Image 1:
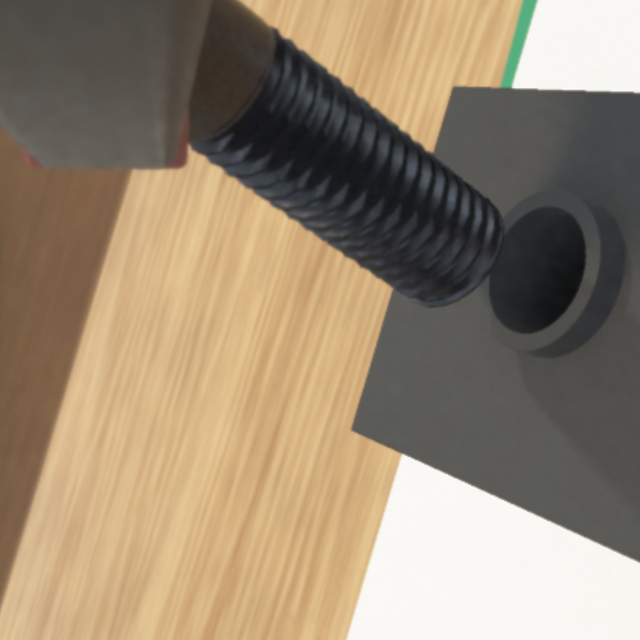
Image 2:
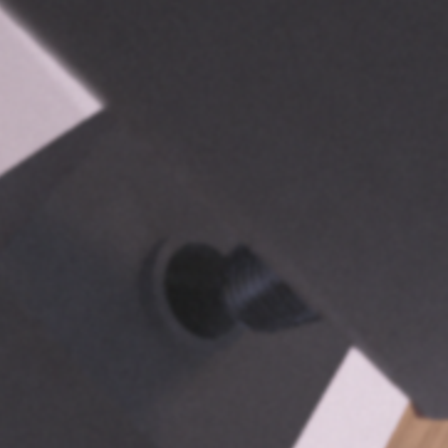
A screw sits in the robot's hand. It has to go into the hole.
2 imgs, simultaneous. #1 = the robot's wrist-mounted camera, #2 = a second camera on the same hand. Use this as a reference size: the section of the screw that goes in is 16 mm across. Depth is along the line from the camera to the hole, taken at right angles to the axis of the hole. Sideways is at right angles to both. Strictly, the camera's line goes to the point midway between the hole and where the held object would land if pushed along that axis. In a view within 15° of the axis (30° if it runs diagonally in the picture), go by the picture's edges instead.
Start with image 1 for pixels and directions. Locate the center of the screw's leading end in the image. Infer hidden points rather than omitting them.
(452, 252)
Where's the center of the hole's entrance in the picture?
(535, 269)
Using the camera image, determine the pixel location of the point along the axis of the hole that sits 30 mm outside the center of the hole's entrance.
(343, 208)
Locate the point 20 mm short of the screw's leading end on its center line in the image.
(349, 175)
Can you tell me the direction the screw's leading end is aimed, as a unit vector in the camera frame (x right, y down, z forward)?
[0.73, 0.43, 0.53]
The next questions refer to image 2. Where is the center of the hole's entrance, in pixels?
(203, 290)
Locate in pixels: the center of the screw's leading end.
(260, 285)
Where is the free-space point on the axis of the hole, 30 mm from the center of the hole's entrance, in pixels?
(332, 241)
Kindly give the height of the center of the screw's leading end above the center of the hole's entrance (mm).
10.5
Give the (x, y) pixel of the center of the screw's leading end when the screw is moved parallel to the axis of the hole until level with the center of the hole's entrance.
(218, 301)
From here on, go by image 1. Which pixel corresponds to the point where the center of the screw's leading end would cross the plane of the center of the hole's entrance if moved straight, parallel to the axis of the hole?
(515, 272)
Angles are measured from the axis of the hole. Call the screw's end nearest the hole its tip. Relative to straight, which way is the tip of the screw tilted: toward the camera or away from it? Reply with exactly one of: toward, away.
away
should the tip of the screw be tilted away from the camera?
no
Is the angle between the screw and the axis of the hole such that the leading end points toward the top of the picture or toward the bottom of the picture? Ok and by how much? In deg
14° down
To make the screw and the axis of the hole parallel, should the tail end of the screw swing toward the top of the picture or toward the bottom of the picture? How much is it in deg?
14° down
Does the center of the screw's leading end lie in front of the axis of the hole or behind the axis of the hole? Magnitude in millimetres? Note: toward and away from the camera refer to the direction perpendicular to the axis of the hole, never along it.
3.2 mm behind
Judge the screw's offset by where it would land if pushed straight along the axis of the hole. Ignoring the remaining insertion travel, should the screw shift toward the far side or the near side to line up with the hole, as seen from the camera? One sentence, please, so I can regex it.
It should shift toward the near side.
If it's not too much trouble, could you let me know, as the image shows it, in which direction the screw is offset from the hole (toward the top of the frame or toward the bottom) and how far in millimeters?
Toward the bottom of the frame, 1.1 mm
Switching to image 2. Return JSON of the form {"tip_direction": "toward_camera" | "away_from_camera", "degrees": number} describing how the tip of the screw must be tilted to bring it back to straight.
{"tip_direction": "toward_camera", "degrees": 15}
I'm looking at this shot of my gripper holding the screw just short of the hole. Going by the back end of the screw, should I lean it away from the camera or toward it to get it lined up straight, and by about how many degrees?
Away from the camera, 15°
